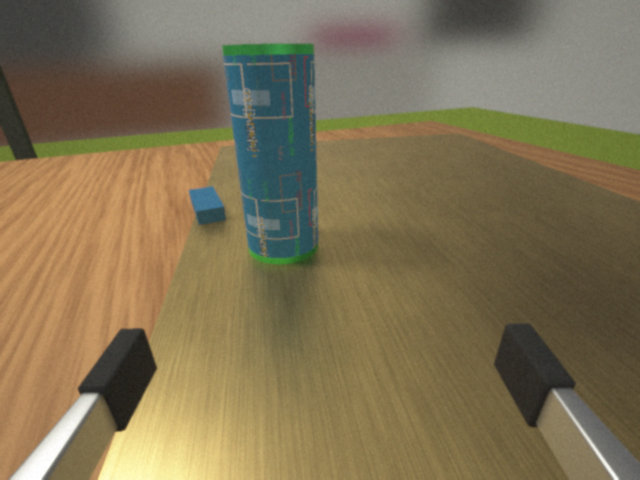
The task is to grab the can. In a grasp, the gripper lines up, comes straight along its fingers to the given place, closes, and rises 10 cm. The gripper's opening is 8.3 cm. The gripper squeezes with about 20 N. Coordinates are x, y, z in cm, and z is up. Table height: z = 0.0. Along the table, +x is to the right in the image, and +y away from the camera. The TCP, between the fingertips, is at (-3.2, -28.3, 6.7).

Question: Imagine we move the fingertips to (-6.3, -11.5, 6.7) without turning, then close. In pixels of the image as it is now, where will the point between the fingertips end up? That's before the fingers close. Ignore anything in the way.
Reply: (274, 160)

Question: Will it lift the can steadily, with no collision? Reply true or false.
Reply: true

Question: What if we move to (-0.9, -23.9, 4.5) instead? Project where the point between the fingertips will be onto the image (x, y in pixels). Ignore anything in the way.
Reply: (384, 302)

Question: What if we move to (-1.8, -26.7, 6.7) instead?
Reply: (373, 302)

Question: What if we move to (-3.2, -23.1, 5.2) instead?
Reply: (323, 278)

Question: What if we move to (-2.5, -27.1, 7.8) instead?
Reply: (351, 280)

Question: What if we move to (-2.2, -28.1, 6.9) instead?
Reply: (363, 333)
